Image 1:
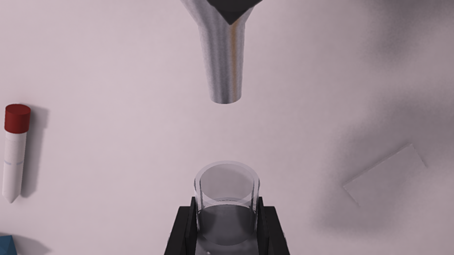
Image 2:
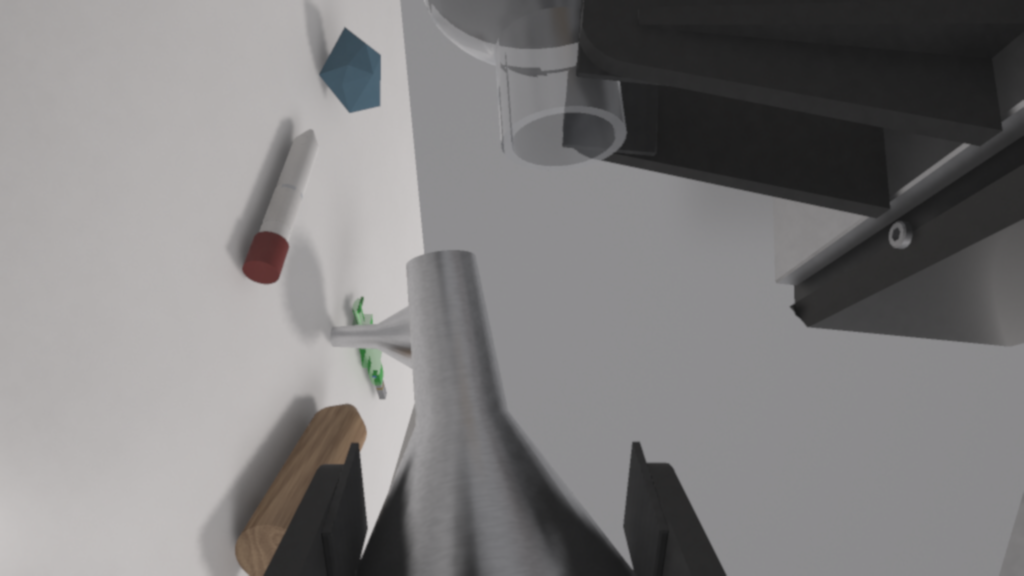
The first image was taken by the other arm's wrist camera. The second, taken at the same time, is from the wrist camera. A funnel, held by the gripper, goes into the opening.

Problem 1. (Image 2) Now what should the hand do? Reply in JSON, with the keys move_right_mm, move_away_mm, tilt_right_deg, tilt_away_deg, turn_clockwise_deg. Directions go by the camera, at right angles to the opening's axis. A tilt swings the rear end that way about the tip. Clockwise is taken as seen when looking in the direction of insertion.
{"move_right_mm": 20.1, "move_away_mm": 0.3, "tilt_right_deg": -5, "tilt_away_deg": -3, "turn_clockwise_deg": 0}

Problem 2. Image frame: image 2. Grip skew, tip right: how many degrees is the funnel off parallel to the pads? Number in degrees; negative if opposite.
-9
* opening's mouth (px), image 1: [226, 181]
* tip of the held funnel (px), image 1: [225, 95]
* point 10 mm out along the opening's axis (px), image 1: [226, 155]
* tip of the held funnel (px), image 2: [441, 261]
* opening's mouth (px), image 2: [563, 141]
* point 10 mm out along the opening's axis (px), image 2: [569, 198]
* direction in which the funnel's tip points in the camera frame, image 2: [-0.16, -0.96, 0.24]
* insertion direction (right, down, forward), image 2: [-0.07, -0.95, 0.29]
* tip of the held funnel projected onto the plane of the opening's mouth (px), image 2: [437, 148]
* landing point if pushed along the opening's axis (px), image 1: [225, 142]
